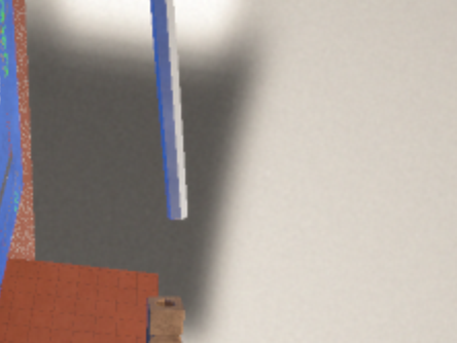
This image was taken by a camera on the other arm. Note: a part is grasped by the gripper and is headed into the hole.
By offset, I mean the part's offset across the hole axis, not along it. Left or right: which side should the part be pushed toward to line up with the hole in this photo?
left

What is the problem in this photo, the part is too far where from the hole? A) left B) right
B

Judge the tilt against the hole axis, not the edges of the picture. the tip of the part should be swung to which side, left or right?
left

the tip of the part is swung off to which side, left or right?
right

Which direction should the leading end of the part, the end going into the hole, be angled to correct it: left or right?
left
